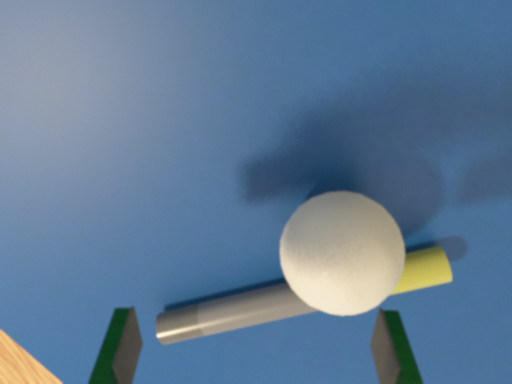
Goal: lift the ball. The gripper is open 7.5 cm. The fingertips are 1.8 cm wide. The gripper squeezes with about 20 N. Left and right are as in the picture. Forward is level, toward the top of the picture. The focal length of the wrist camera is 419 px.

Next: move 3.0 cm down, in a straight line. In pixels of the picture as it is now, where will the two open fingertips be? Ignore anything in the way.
[157, 260] and [356, 261]

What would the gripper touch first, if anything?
The ball

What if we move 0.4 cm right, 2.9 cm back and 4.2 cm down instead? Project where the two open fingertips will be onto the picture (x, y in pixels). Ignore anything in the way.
[181, 290] and [351, 291]

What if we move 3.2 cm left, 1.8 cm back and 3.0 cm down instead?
[84, 292] and [271, 293]

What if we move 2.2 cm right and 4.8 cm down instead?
[219, 229] and [400, 231]

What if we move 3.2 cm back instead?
[152, 382] and [360, 383]

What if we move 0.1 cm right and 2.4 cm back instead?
[152, 369] and [365, 371]
